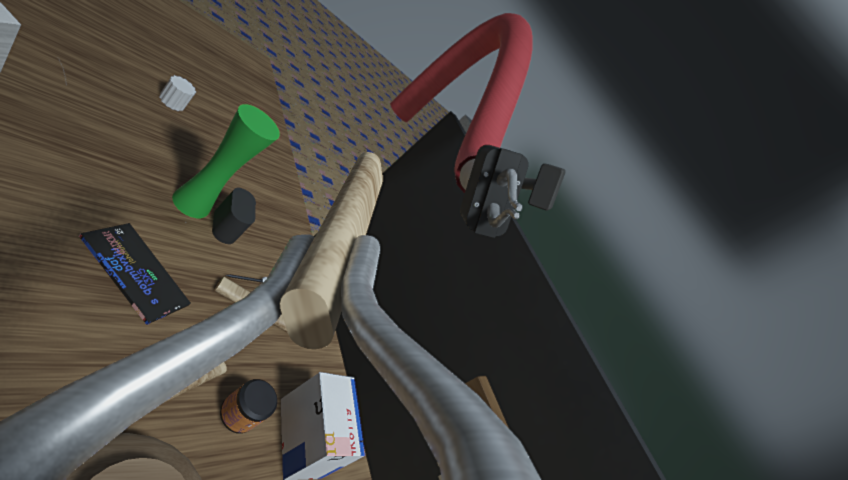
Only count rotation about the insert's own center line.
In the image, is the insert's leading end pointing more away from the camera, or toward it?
away
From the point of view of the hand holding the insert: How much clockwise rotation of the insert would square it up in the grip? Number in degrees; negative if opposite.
5
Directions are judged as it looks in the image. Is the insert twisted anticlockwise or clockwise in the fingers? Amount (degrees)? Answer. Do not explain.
anticlockwise, 5 deg
